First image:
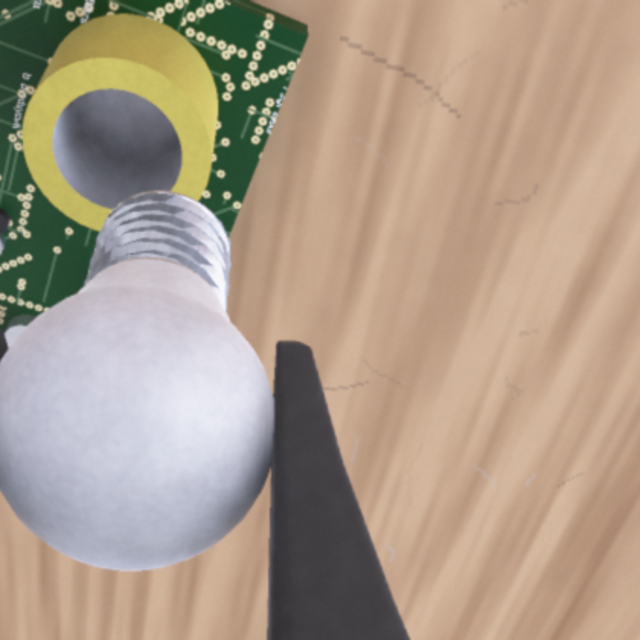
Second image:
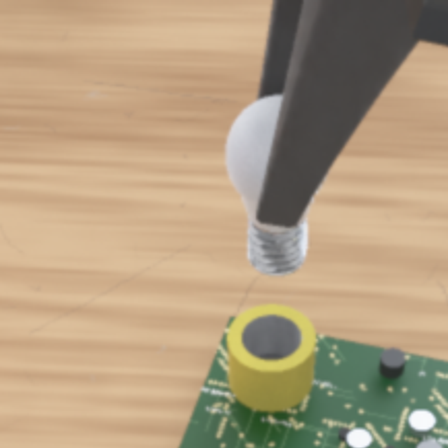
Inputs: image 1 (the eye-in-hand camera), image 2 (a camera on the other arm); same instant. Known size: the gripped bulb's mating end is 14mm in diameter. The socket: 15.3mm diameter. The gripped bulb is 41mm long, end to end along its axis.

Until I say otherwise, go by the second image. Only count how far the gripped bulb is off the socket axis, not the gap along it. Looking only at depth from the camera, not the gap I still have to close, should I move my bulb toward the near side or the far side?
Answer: Toward the near side.
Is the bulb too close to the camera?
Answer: No.
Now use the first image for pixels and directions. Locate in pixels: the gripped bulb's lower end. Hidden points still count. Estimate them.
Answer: [165, 247]
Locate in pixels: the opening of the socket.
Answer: [117, 152]
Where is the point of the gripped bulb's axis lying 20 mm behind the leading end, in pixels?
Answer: [146, 361]
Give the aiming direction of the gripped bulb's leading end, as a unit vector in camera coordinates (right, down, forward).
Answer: [-0.03, -0.66, 0.75]
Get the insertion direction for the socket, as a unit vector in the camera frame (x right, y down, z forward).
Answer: [-0.02, -0.66, 0.75]
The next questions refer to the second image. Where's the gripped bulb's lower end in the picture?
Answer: [276, 257]
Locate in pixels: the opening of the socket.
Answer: [271, 337]
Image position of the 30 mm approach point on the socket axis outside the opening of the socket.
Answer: [273, 244]
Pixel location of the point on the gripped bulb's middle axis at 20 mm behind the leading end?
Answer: [278, 188]
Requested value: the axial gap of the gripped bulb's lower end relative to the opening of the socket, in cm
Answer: 1.9
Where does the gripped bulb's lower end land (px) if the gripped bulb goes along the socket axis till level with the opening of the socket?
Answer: [275, 315]
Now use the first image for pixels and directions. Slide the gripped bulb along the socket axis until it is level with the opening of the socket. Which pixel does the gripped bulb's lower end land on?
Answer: [180, 167]
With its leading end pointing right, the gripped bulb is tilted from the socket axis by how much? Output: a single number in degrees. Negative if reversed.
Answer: -1
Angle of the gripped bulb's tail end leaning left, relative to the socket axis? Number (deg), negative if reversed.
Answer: -1
